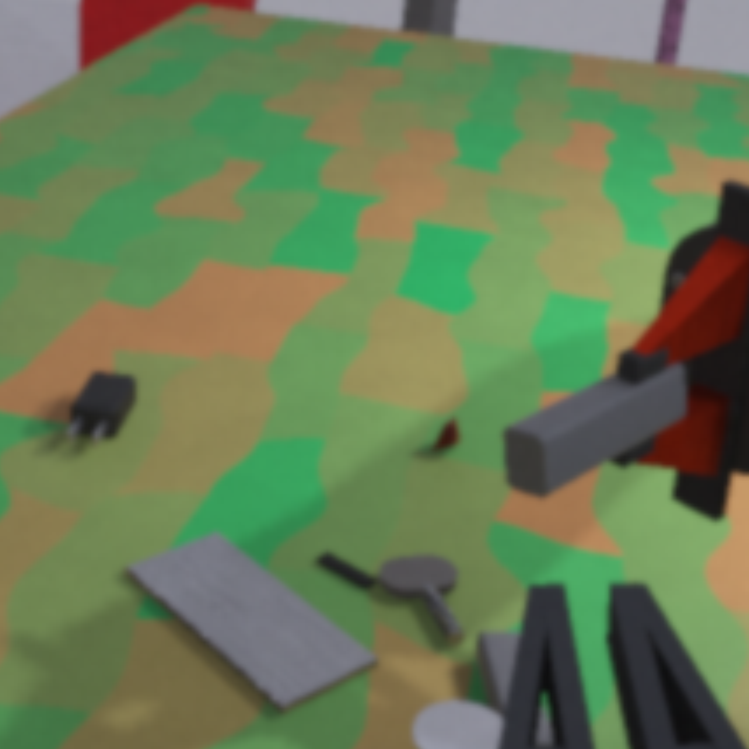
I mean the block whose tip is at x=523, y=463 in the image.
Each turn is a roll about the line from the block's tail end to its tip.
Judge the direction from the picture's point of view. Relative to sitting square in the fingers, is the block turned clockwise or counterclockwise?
Counterclockwise
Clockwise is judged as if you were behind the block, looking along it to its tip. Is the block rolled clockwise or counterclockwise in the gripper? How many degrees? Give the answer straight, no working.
Clockwise, 11 deg
